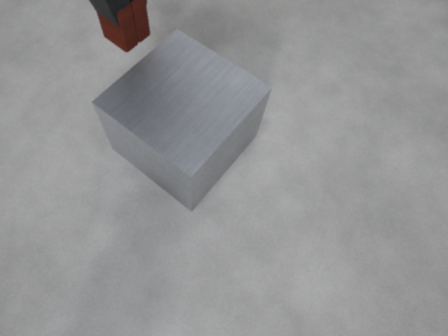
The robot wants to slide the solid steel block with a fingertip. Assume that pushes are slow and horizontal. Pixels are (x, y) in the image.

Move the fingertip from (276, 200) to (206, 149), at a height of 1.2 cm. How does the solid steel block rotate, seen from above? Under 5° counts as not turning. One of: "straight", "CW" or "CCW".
straight
